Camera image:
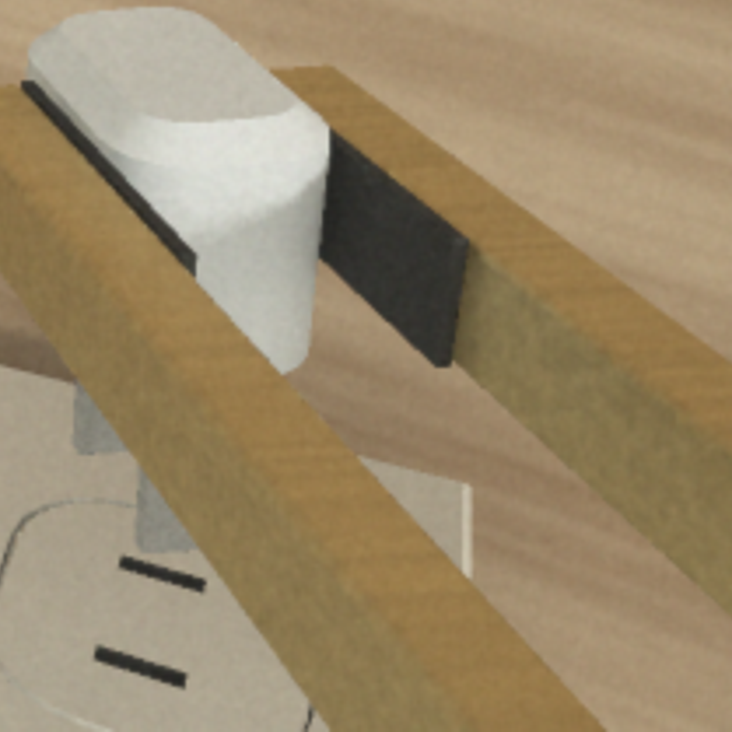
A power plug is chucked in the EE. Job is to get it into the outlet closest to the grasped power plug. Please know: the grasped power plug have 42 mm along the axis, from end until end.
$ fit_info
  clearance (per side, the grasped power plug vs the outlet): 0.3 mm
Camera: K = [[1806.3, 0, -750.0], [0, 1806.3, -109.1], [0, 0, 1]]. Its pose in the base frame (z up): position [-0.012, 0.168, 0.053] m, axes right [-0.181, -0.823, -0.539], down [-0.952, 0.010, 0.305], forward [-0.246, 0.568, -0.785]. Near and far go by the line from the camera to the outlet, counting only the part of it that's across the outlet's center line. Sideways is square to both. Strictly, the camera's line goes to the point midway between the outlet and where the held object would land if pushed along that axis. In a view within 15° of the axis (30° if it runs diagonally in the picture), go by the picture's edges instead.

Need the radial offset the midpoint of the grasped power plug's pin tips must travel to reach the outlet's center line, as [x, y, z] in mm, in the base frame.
[-0.3, -2.0, 4.2]
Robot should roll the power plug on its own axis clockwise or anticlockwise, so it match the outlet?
clockwise
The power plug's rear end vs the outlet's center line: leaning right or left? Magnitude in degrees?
2° left
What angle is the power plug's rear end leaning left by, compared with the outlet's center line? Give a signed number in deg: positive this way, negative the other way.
2
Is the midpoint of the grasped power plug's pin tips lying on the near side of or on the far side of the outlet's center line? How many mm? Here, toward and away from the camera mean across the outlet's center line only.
4.4 mm to the far side
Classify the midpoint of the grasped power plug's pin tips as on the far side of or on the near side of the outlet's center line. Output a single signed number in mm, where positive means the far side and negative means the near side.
4.4
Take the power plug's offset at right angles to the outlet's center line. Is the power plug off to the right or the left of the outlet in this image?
The left
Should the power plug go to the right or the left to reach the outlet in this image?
The right
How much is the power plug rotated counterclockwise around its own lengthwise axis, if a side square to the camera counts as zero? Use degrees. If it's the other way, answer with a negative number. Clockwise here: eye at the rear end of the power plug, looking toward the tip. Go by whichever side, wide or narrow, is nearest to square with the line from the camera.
26
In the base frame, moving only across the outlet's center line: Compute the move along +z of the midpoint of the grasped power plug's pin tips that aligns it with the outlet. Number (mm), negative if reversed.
4.2
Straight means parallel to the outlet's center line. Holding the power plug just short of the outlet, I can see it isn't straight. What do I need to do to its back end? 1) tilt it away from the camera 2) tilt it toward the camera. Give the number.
1
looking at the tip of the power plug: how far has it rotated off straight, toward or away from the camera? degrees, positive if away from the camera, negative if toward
+3°
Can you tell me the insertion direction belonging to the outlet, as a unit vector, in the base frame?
[-0.99, 0.15, 0.00]
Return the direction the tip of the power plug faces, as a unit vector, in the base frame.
[-0.99, 0.11, -0.05]
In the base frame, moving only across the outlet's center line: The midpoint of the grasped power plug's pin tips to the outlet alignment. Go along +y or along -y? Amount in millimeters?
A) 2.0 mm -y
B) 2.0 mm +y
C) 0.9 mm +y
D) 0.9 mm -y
A
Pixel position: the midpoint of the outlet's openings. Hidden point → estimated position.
(151, 618)
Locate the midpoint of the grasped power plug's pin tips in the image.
(142, 497)
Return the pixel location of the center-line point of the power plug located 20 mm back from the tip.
(156, 298)
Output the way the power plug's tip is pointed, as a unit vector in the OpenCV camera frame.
[0.12, 0.93, 0.34]
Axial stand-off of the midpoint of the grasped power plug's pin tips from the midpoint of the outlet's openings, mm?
8.7 mm
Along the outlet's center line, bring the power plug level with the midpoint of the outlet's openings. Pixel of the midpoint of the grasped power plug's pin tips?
(132, 580)
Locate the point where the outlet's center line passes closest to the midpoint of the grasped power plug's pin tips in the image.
(162, 533)
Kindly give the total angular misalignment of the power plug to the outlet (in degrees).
3
